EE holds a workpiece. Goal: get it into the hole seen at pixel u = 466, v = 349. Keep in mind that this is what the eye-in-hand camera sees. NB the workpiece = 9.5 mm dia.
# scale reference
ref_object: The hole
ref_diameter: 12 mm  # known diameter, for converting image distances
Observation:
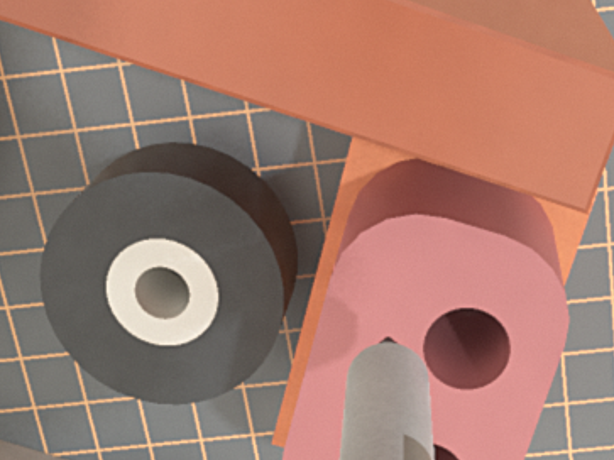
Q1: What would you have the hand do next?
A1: Tilt the workpiece's back end 3 degrees left, pivoting on its leading end. Shift the workpiece 10.3 mm right and 6.2 mm away from the camera. Then guide it straight in.
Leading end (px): (388, 340)
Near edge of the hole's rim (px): (470, 307)
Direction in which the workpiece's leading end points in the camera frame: [-0.05, -0.43, 0.90]
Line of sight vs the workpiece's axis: 19 degrees
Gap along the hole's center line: 15.1 mm
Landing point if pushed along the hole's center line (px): (394, 300)
